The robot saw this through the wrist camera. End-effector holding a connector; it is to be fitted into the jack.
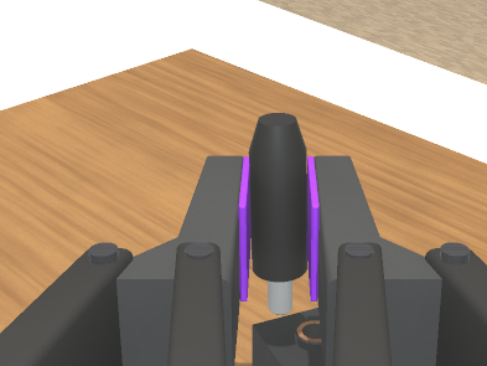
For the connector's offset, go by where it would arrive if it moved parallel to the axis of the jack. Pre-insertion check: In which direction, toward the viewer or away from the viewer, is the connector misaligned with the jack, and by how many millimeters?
Away from the viewer, 1 mm
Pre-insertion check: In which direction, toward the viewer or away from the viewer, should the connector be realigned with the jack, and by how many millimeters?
Toward the viewer, 1 mm
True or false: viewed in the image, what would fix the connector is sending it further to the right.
True
